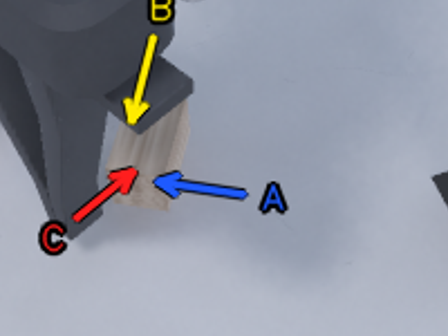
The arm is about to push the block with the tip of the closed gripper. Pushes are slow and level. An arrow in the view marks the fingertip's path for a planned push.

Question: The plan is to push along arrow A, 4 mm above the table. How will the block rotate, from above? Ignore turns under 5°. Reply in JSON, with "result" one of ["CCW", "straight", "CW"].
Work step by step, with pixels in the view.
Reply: The push goes from [243, 194] to [158, 182].
In the view, it goes mostly left.
The center of mass is at [150, 148]. Projected to the push's height, it's at [152, 160].
The push's line passes below the center of mass.
Pushing left, below the center of mass, turns it clockwise.
Answer: {"result": "CW"}
